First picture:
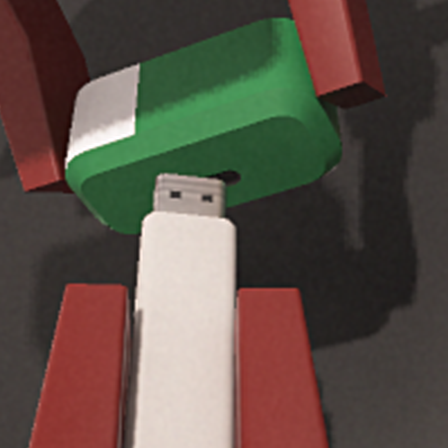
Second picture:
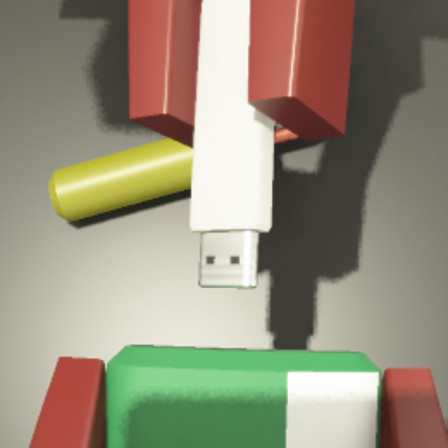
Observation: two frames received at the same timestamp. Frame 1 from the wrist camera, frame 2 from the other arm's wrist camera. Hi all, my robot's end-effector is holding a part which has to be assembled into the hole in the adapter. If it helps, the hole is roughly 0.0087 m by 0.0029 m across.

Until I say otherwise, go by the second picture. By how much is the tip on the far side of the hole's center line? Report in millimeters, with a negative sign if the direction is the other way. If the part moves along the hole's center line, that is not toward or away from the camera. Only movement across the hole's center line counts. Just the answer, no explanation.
-9.0

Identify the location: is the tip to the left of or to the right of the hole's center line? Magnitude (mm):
left, 2.1 mm

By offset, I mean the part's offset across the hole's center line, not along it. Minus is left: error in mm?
-2.1 mm

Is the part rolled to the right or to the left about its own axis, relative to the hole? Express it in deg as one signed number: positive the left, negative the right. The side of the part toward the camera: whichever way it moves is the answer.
33.2

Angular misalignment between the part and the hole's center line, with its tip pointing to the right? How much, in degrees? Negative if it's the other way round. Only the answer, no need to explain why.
-0.5

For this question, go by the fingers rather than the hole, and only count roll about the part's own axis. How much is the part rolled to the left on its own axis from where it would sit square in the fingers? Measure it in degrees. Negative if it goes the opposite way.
6.4

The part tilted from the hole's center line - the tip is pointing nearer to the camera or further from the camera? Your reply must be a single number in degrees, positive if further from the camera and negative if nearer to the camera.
0.8
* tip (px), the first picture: [191, 182]
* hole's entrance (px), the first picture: [209, 184]
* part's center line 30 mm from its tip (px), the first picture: [180, 408]
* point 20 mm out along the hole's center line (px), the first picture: [207, 312]
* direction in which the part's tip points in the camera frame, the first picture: [0.05, -0.67, 0.74]
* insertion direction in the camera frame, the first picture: [0.03, -0.68, 0.74]
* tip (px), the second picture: [227, 287]
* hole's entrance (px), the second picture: [241, 349]
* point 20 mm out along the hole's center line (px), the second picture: [245, 203]
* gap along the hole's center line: 7.8 mm
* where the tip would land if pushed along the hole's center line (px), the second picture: [225, 350]
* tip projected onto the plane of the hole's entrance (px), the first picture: [192, 134]

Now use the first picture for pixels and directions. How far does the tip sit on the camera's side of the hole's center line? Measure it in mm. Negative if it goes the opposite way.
9.0

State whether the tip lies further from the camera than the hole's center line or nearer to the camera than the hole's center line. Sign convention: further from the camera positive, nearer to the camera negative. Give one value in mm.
-9.0

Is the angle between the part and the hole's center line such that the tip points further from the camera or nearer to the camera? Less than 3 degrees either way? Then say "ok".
ok

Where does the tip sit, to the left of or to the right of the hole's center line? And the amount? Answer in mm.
left, 2.3 mm

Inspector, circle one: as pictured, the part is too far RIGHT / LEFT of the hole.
Left
